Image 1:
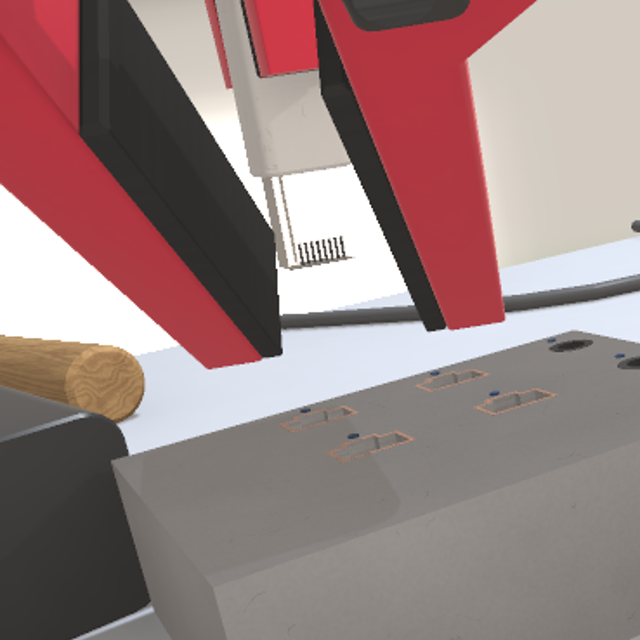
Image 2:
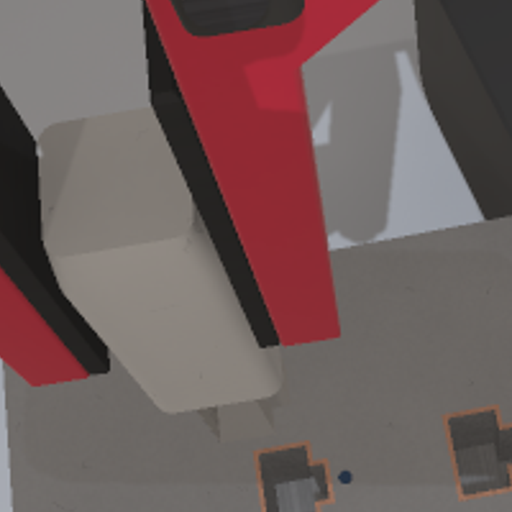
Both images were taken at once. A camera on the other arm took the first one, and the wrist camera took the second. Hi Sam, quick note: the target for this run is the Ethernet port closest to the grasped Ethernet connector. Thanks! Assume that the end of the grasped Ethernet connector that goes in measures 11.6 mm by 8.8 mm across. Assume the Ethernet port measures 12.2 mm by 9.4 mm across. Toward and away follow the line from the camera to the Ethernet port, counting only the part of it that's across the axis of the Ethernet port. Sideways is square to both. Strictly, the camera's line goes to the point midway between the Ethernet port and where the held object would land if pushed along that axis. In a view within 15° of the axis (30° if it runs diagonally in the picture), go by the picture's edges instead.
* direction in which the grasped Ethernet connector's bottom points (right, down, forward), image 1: [0.13, 0.95, 0.28]
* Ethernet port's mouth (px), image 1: (370, 446)
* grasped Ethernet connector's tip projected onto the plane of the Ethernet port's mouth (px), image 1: (360, 448)
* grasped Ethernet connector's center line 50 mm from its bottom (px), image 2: (115, 181)
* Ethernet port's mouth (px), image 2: (287, 488)
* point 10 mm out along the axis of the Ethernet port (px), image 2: (276, 467)

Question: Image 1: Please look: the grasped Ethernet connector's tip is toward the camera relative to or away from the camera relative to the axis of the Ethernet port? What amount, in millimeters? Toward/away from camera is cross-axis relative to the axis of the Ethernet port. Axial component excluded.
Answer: 0 mm
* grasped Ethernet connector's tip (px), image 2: (243, 393)
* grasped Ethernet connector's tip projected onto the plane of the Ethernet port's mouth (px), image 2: (286, 476)
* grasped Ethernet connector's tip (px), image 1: (318, 262)
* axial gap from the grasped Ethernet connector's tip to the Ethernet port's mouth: 33 mm
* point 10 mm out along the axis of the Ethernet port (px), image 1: (358, 391)
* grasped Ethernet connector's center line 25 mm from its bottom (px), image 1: (289, 107)
